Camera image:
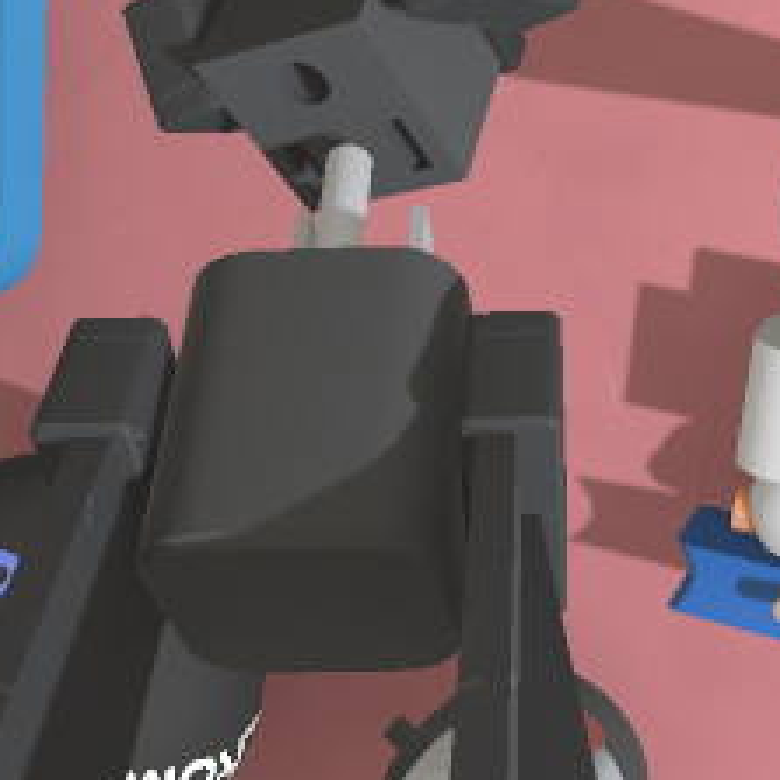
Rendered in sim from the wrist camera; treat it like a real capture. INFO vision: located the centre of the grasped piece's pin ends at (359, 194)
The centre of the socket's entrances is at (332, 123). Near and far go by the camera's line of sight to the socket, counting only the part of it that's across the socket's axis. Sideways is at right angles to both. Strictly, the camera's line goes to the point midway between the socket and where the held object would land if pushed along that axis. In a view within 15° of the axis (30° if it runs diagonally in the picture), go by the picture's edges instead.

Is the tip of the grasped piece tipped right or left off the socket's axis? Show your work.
Tip at (359, 194)
30 mm back along its center line: (331, 427)
If it were straight, that would be at (277, 419)
The difference has a component of 52.7 px right
At about 10.47 px/mm, that's 52.7 / 10.47 = 5.0 mm
Its rear end leans asin(5.0 / 30) = 10° that way, so its tip points left
=> left
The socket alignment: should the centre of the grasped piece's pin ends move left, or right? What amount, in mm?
5.3 mm left
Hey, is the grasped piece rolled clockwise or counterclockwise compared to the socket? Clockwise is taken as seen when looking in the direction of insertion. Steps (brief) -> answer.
Across its tip, its midline runs from (294, 196) to (423, 191)
Matched to the socket, that would run from (304, 212) to (415, 175)
So it's rolled about 22° clockwise
=> clockwise
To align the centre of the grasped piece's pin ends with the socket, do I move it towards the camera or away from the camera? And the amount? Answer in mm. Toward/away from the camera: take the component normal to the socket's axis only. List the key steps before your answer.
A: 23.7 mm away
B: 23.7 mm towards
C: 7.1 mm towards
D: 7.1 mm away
Tip at (359, 194), socket at (332, 123)
Gap along the axis ≈ 1.8 mm
Pushed straight in, it lands at (363, 182)
Its miss has a component of 43.5 px away from the camera
Scale that way ≈ 6.12 px/mm
Offset = 43.5 / 6.12 = 7.1 mm
=> C
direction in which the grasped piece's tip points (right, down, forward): [0.01, -0.78, 0.63]
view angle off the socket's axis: 48°
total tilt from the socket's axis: 10°
